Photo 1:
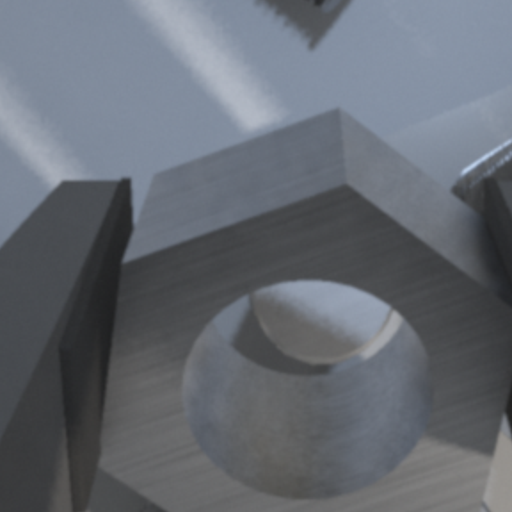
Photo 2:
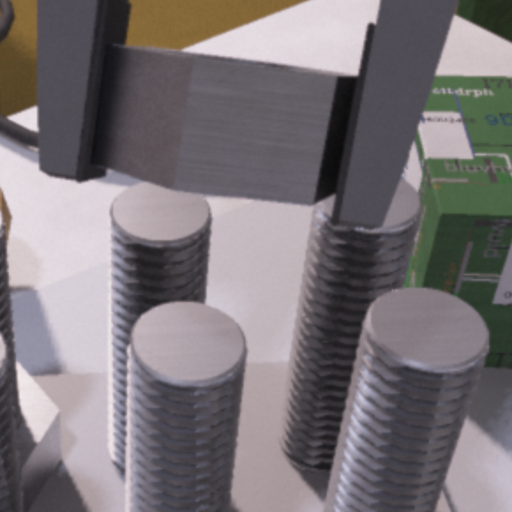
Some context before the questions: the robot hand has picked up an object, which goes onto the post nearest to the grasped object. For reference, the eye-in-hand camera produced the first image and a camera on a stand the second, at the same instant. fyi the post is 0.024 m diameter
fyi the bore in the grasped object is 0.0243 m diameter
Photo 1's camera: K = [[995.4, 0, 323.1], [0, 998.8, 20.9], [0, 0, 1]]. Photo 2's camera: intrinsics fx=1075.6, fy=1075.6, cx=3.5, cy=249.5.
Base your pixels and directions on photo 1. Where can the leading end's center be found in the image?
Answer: (307, 284)
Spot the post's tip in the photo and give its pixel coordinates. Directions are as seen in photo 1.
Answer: (323, 284)
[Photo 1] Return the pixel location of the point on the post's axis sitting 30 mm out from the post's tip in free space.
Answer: (330, 285)
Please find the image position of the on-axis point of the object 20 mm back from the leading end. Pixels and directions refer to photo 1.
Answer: (308, 391)
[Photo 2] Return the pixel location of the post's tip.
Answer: (187, 339)
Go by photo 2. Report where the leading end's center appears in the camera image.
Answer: (215, 178)
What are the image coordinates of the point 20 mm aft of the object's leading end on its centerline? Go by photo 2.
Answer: (234, 62)
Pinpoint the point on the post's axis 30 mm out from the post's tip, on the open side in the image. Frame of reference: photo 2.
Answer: (195, 222)
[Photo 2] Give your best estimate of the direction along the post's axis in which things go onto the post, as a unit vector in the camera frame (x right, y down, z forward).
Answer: [0.06, 0.76, 0.65]
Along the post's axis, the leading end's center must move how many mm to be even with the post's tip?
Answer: 41 mm
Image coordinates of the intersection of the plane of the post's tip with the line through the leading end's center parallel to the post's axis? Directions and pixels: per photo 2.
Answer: (202, 343)
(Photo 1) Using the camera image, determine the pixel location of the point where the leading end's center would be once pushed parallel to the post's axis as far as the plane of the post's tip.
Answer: (304, 283)
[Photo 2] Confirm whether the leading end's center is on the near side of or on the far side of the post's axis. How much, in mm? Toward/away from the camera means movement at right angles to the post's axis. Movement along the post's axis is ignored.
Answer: Near side, 1 mm
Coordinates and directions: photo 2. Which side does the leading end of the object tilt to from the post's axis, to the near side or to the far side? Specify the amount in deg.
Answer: Near side, 29.2°
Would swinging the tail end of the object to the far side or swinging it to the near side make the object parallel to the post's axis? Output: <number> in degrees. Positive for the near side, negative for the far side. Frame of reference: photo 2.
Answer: 29.2
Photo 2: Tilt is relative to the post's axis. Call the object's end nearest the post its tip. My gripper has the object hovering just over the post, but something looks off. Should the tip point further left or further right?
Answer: Further right.
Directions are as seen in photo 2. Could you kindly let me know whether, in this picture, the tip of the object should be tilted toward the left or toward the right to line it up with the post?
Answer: The tip should be tilted toward the right.
